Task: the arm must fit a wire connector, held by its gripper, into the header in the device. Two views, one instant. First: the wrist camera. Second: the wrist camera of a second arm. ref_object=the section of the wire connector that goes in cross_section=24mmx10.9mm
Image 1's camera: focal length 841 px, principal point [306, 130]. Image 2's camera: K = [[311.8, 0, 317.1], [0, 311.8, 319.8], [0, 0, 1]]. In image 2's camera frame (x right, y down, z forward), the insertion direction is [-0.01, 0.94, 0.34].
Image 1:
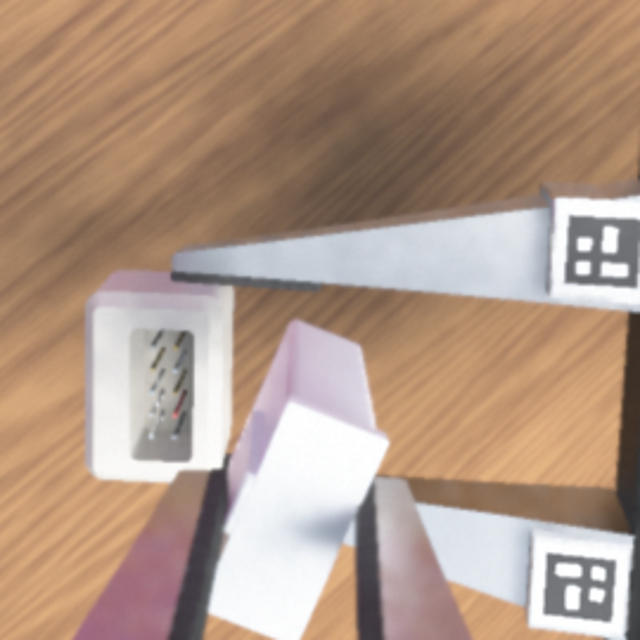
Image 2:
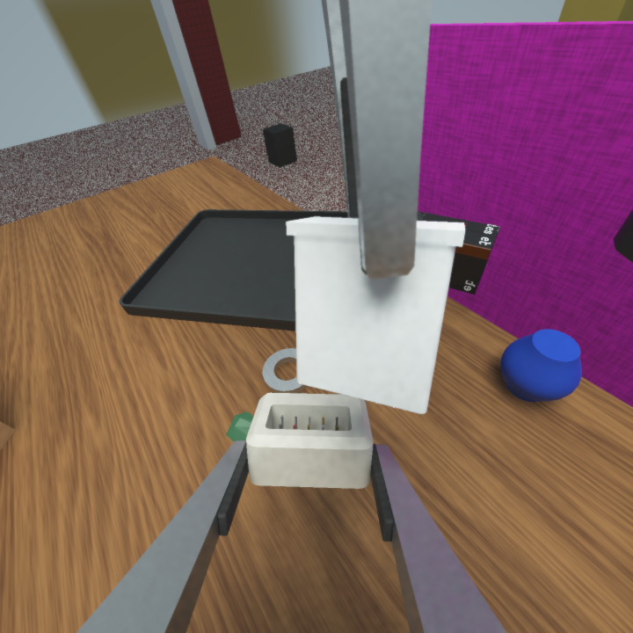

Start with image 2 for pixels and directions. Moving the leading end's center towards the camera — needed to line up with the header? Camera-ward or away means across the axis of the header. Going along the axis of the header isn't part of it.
No
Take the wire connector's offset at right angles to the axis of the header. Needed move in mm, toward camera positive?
-24 mm
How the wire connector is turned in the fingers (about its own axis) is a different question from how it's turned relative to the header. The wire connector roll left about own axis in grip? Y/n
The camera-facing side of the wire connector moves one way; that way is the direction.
Yes
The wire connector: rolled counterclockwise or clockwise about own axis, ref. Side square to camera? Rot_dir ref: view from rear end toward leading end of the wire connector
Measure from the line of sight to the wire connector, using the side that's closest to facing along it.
Clockwise
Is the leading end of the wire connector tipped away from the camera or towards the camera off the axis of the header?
Away
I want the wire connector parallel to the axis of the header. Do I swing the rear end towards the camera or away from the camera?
Away
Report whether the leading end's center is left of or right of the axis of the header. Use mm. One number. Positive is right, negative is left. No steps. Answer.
12
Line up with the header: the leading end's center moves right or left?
Left
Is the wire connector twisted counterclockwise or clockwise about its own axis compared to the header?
Clockwise
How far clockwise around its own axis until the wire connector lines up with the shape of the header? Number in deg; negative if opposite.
-21.1
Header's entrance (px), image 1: [161, 396]
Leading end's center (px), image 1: [294, 406]
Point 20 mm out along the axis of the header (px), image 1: [134, 451]
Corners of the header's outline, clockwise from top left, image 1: [129, 328], [194, 330], [192, 463], [128, 460]
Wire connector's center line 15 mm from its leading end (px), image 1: [293, 458]
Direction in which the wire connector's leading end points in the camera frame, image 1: [-0.01, -0.11, 0.99]
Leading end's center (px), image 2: [363, 382]
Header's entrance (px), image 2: [309, 416]
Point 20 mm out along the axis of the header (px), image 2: [309, 356]
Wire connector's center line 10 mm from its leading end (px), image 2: [367, 335]
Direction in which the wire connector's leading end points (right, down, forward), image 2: [-0.01, 0.92, 0.38]
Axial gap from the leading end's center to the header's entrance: 27 mm
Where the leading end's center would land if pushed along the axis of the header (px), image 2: [356, 488]
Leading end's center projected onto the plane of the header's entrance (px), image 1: [302, 338]
